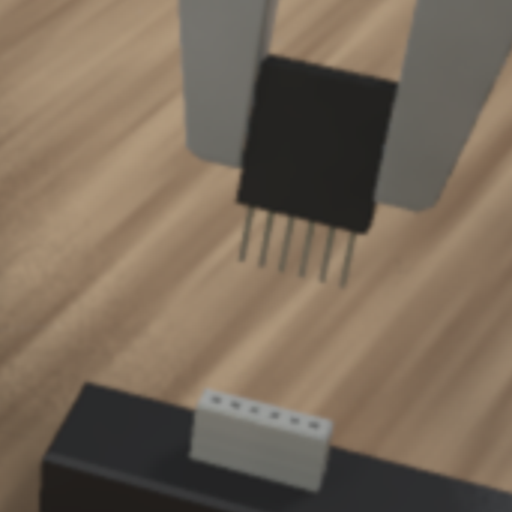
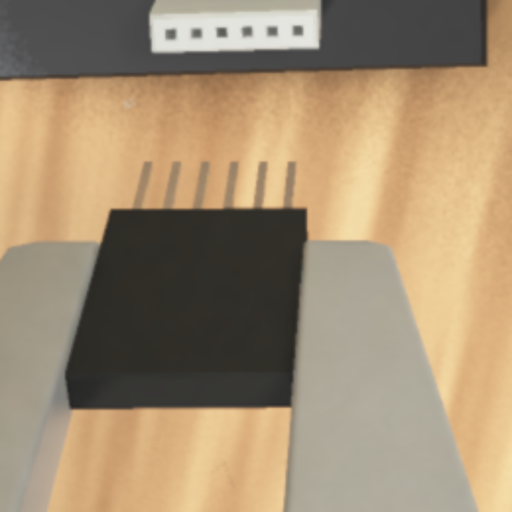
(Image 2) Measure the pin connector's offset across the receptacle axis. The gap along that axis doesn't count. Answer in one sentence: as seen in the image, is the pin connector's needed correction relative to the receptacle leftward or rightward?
Its needed correction is leftward.
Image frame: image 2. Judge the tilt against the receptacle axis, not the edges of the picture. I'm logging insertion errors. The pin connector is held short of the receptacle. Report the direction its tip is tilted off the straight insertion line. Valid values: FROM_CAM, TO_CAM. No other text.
TO_CAM
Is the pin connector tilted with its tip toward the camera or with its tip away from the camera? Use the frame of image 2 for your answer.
It's tilted 11° with its tip toward the camera.
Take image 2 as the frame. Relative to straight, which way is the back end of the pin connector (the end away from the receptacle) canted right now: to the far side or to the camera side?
Far side
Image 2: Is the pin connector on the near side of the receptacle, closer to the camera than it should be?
No
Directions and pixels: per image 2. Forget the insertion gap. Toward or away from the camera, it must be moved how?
Toward the camera
